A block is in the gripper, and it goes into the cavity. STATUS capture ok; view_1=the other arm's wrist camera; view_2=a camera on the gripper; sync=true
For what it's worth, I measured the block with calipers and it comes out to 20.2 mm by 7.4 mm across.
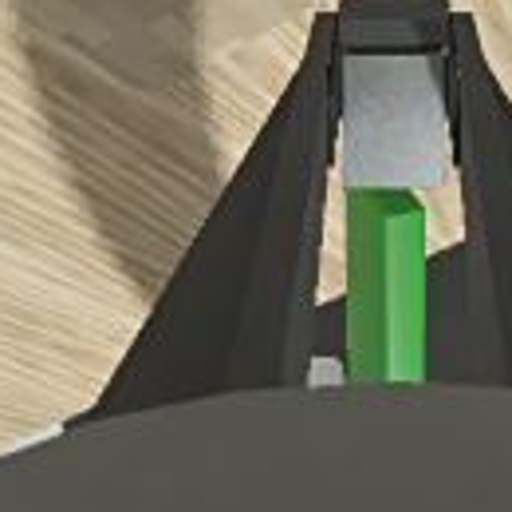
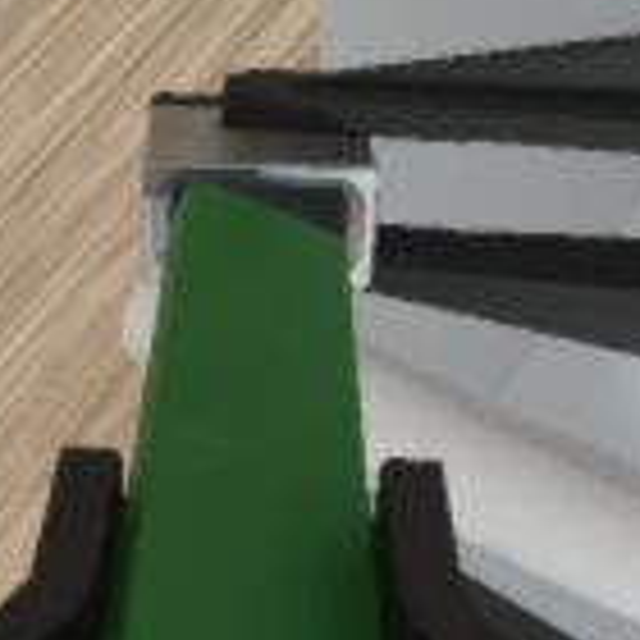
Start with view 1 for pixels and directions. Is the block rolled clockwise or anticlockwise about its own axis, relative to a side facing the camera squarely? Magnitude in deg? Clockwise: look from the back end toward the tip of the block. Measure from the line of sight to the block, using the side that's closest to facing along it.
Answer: Clockwise, 20°

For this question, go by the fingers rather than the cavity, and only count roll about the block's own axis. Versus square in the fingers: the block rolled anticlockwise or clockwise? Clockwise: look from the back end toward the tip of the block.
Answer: Clockwise

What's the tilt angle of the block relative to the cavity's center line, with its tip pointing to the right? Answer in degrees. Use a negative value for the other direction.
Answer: 0

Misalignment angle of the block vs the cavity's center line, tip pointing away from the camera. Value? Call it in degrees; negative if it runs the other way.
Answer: -2

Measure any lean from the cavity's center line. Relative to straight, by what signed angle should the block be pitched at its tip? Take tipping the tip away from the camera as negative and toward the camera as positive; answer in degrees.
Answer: -2°

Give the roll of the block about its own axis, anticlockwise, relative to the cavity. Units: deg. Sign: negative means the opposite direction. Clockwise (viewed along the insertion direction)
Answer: -21

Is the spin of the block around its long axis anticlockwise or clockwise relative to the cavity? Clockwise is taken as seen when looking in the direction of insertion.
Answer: Clockwise
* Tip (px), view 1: [382, 178]
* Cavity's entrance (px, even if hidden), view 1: [393, 148]
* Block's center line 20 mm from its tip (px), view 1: [383, 285]
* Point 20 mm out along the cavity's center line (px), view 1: [393, 259]
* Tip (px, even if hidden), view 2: [259, 232]
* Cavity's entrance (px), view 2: [258, 228]
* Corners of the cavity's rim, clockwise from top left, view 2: [166, 189], [352, 193], [347, 266], [167, 262]
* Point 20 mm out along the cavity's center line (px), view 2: [262, 303]
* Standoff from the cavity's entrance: 5.4 mm
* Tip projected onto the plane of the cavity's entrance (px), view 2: [258, 214]
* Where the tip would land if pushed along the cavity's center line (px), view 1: [382, 148]
